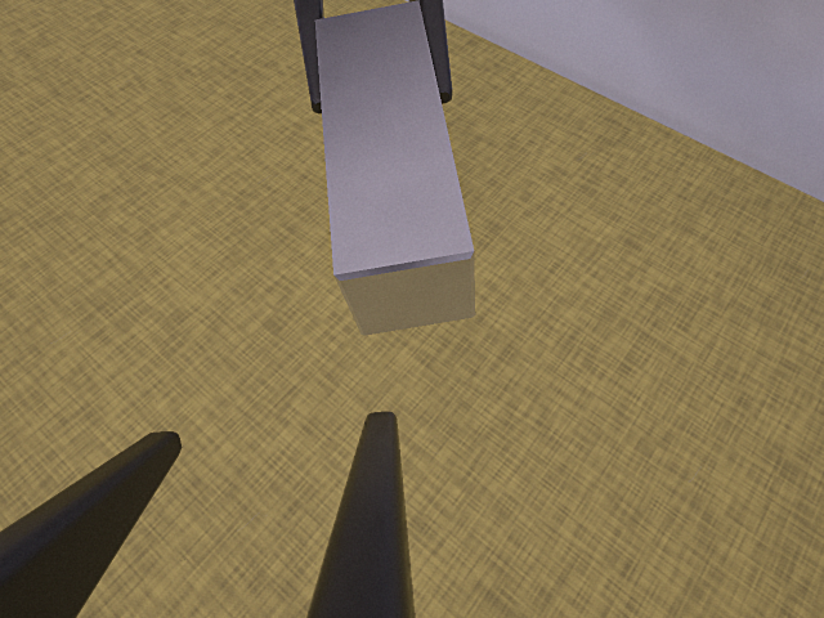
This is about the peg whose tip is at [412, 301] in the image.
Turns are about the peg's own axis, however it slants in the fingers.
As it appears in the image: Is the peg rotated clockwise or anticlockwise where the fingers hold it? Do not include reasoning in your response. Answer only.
anticlockwise
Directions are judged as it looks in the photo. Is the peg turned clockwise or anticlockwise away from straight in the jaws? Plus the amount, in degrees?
anticlockwise, 7 degrees
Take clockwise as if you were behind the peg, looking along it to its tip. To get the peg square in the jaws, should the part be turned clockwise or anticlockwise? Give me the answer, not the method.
anticlockwise
